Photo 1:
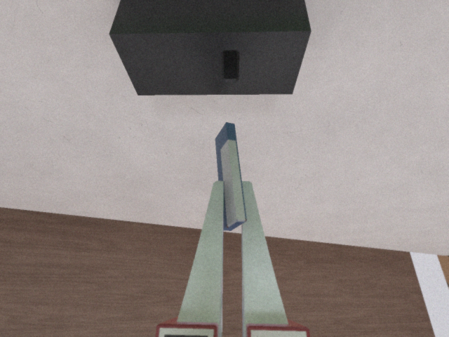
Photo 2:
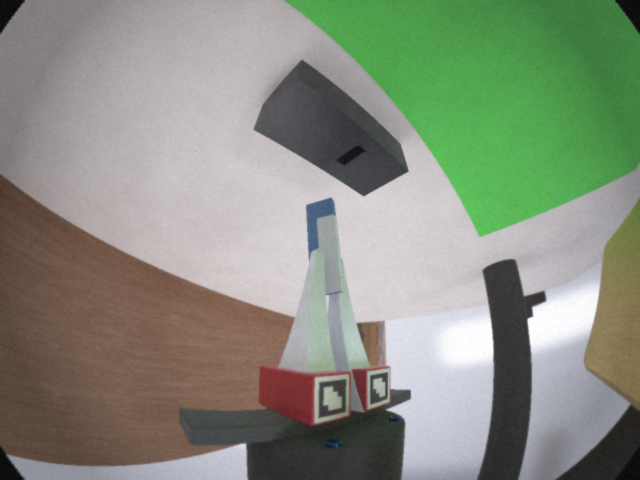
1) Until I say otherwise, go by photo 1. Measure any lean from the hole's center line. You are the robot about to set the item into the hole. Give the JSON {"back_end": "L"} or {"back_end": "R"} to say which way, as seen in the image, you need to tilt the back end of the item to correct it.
{"back_end": "L"}
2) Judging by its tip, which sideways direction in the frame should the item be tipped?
Right
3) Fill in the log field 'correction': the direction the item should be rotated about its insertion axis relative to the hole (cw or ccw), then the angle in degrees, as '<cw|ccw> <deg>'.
ccw 25
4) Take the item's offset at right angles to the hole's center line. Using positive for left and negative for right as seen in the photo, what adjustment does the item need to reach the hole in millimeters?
-2.3 mm
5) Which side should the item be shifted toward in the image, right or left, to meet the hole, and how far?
Right, 2.3 mm
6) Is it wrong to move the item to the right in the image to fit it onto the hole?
No
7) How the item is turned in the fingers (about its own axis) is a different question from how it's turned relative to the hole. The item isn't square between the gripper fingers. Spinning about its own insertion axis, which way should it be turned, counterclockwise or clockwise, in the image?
counterclockwise
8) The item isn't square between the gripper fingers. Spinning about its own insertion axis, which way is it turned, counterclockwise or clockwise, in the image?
clockwise
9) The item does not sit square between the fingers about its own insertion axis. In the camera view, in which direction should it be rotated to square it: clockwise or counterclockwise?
Counterclockwise
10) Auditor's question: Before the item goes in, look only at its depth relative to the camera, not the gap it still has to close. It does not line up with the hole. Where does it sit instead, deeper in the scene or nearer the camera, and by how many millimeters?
Deeper in the scene, 20.1 mm
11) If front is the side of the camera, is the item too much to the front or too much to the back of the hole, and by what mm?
Too much to the back, 20.1 mm.
